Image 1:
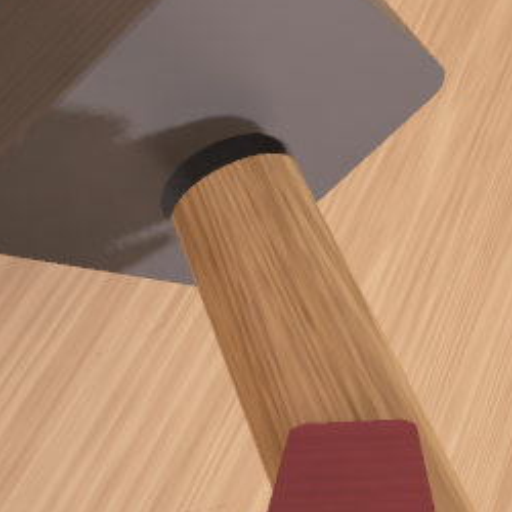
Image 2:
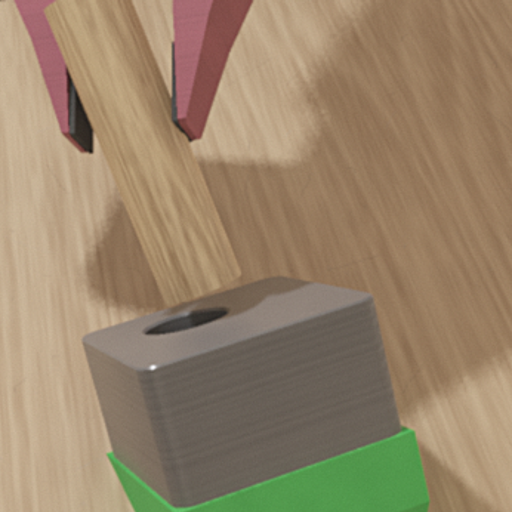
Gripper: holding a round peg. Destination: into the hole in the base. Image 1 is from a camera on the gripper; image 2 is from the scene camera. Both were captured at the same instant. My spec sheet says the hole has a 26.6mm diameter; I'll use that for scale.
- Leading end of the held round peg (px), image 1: [237, 194]
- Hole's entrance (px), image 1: [229, 183]
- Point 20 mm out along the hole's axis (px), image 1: [266, 264]
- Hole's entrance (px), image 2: [186, 320]
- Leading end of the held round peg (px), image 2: [203, 288]
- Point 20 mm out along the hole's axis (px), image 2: [170, 258]
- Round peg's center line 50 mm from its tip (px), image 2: [140, 133]
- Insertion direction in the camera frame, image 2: [0.25, 0.94, 0.24]
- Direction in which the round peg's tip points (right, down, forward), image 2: [0.38, 0.90, 0.20]
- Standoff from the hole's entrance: 0.009 m
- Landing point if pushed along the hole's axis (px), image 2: [210, 316]
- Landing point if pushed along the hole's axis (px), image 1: [222, 161]

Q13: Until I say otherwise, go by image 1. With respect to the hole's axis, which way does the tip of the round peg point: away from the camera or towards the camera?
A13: Towards

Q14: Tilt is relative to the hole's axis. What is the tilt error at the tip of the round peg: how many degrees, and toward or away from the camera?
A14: 8° toward the camera

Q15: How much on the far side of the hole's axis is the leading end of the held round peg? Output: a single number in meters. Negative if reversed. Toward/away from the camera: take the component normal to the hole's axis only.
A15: -0.008
